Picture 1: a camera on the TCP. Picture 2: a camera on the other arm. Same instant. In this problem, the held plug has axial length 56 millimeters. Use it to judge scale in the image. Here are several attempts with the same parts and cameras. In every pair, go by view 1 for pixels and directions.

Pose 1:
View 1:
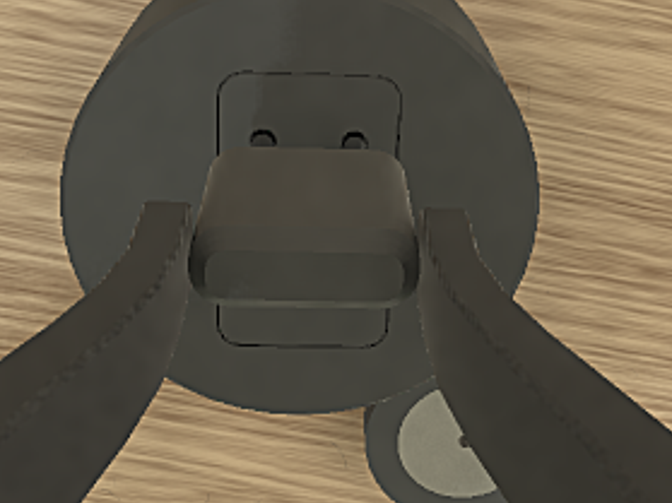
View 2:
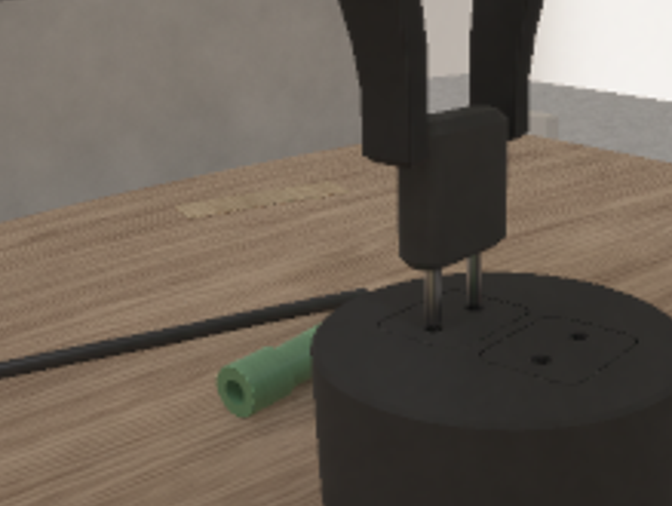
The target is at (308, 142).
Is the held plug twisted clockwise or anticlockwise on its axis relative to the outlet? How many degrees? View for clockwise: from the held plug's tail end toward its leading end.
0°
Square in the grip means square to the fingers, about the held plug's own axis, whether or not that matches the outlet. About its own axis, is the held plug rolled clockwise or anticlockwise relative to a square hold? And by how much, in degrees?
0°
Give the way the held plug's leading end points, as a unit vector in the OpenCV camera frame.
[-0.05, -0.33, 0.94]

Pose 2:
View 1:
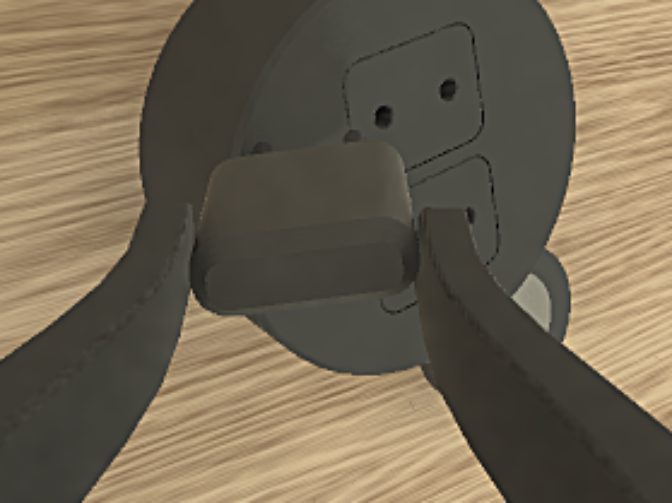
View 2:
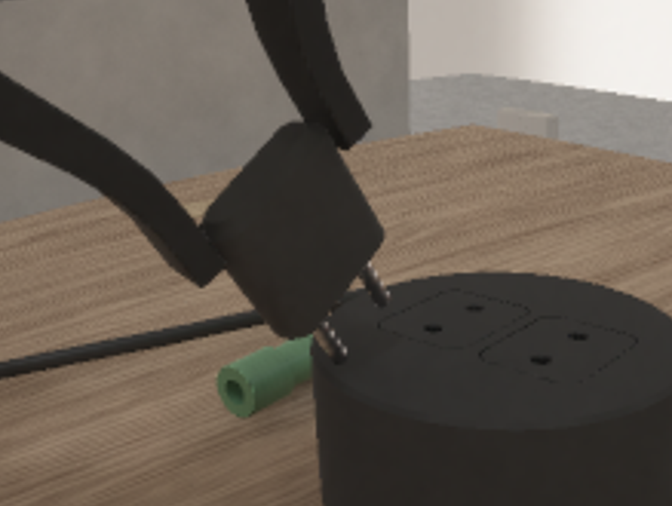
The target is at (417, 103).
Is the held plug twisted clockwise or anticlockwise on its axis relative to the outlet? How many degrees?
Clockwise, 2°
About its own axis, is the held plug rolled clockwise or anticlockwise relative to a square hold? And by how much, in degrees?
Anticlockwise, 10°
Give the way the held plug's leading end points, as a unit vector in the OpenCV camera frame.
[-0.05, -0.33, 0.94]

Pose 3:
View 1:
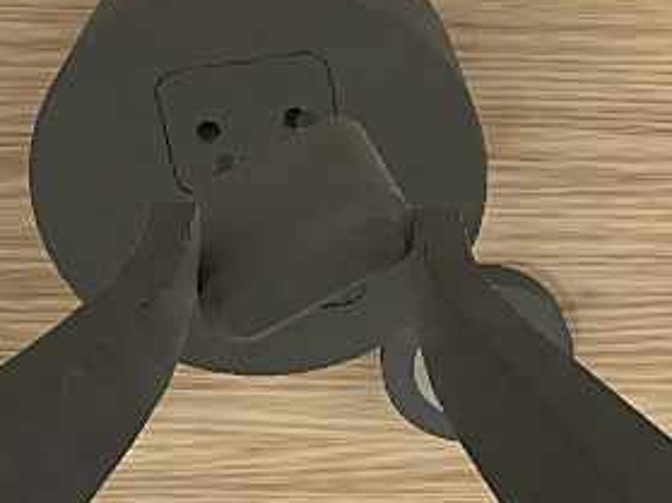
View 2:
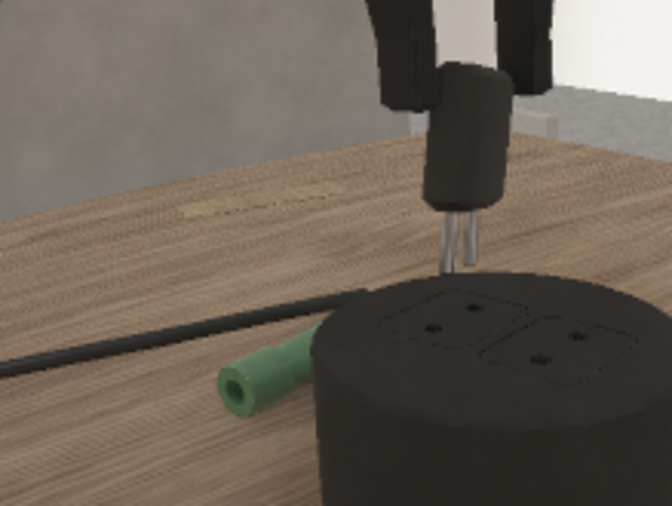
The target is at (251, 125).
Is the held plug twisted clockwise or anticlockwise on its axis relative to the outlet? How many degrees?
Anticlockwise, 17°
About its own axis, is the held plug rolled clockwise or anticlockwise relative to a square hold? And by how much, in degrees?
Anticlockwise, 28°
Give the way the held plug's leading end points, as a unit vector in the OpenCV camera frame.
[-0.23, -0.34, 0.91]

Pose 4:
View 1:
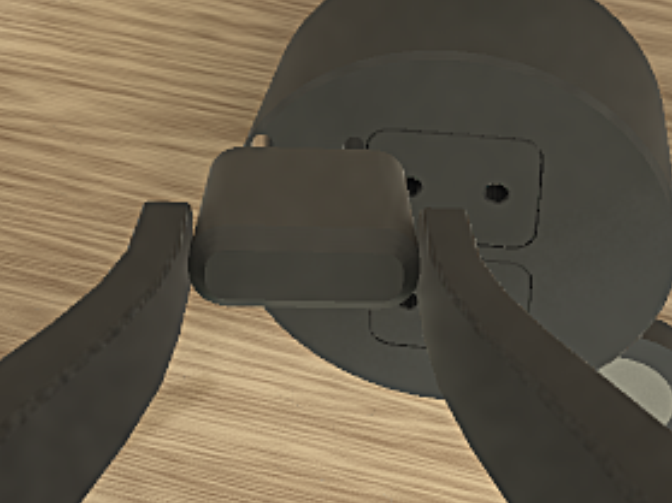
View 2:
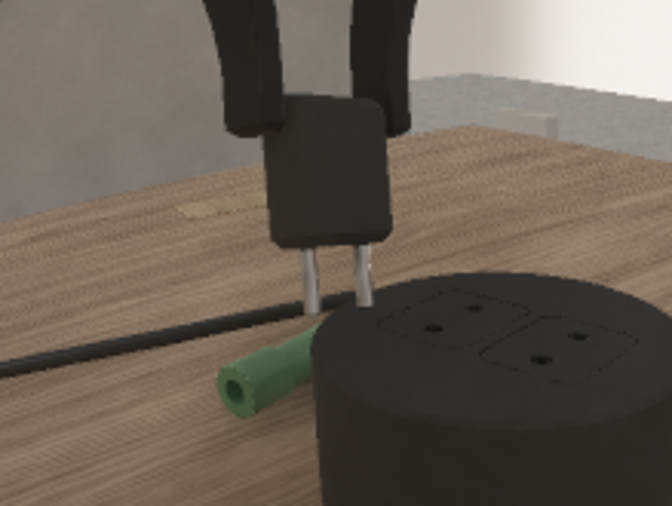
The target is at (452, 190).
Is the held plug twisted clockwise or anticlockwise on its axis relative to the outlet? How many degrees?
Clockwise, 3°
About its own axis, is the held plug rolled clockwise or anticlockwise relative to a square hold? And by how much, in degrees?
0°
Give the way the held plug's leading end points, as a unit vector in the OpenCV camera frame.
[-0.05, -0.33, 0.94]

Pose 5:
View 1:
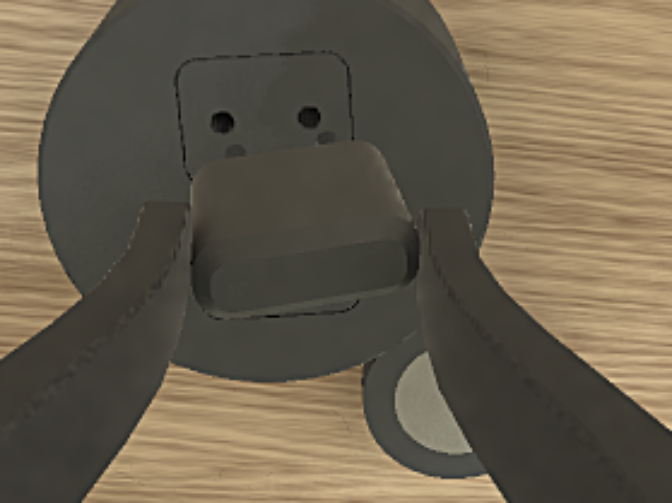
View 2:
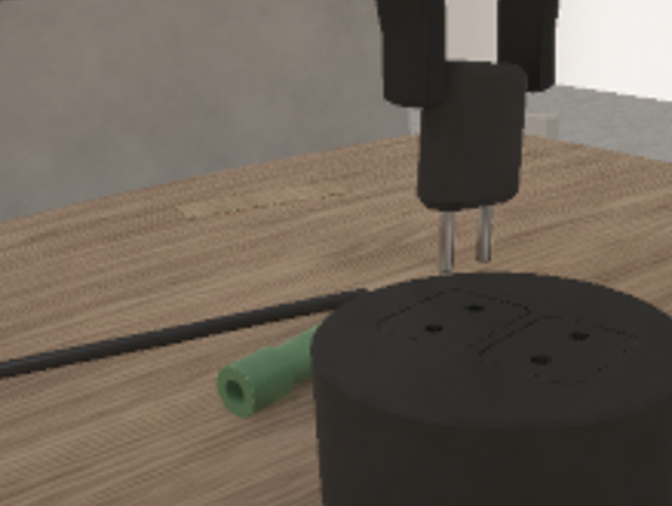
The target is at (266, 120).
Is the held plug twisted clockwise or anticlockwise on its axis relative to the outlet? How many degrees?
Anticlockwise, 3°
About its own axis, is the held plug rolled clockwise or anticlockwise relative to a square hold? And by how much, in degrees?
Anticlockwise, 8°
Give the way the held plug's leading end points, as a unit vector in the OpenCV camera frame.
[-0.17, -0.32, 0.93]
